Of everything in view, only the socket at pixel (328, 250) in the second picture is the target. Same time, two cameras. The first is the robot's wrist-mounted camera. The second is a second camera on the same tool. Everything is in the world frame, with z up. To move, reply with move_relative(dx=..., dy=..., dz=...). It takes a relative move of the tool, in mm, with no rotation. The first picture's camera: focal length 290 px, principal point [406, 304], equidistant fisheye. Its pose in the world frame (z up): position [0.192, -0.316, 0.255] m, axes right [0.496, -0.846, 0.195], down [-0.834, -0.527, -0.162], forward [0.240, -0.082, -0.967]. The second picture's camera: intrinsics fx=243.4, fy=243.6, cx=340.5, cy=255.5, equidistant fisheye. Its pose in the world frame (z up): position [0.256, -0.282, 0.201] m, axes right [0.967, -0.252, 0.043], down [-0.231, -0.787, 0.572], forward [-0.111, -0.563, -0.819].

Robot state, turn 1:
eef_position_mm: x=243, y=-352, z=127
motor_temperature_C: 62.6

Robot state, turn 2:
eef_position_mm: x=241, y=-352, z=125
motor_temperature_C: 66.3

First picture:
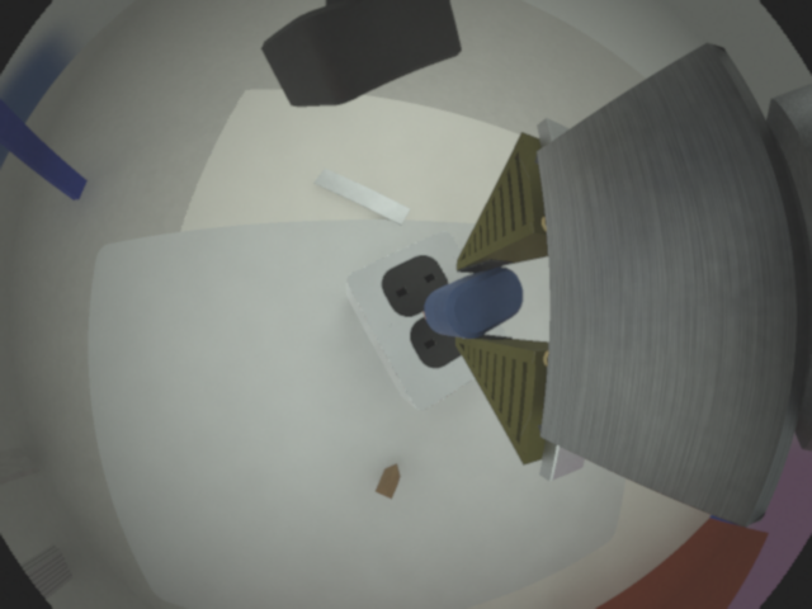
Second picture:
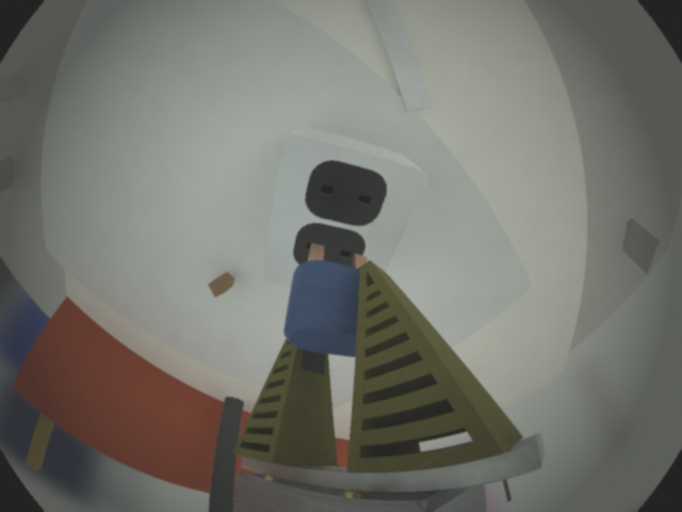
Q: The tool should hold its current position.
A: move_relative(dx=0, dy=0, dz=0)
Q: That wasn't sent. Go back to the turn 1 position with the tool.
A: move_relative(dx=2, dy=0, dz=2)
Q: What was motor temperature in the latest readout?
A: 66.3 C
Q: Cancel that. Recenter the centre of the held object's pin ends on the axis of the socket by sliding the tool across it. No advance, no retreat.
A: move_relative(dx=-9, dy=-15, dz=0)
